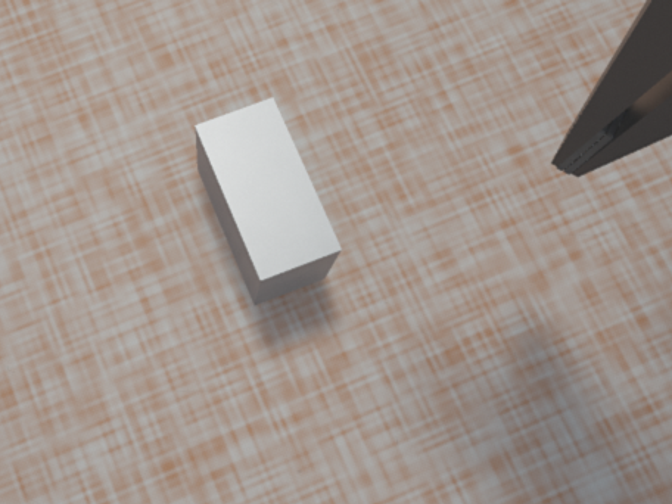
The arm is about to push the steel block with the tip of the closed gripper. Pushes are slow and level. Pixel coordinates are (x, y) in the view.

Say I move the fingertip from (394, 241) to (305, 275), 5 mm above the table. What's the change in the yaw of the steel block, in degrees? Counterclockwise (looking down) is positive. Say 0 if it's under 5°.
-25
